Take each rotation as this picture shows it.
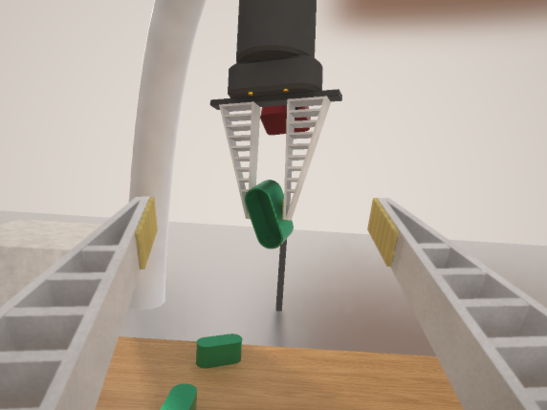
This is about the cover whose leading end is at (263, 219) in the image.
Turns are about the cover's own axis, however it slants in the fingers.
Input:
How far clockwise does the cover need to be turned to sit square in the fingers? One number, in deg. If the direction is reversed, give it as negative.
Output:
13
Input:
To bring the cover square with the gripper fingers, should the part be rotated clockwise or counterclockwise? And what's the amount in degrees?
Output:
13° clockwise
